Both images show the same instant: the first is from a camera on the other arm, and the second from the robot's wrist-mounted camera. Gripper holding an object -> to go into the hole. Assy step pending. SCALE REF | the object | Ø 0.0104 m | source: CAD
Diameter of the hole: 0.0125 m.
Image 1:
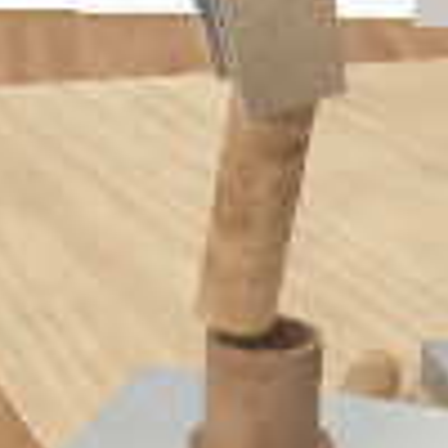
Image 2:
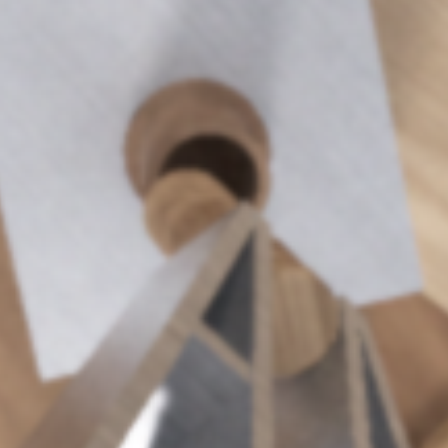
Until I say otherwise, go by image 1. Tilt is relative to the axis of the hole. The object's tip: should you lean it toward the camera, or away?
toward

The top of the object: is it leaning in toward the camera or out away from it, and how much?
In toward the camera, 4 degrees

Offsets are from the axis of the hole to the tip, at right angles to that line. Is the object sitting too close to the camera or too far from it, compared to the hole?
Too close

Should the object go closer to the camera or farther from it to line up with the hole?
Farther

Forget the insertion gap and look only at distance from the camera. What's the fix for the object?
Move it away from the camera.

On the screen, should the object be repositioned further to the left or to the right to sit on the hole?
It should be repositioned further to the right.

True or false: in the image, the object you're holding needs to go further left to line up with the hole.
False

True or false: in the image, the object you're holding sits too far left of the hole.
True

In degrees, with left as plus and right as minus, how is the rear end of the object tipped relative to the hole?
-8°

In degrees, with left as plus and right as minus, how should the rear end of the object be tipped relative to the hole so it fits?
+8°

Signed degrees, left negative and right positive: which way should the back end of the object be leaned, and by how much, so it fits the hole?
-8°
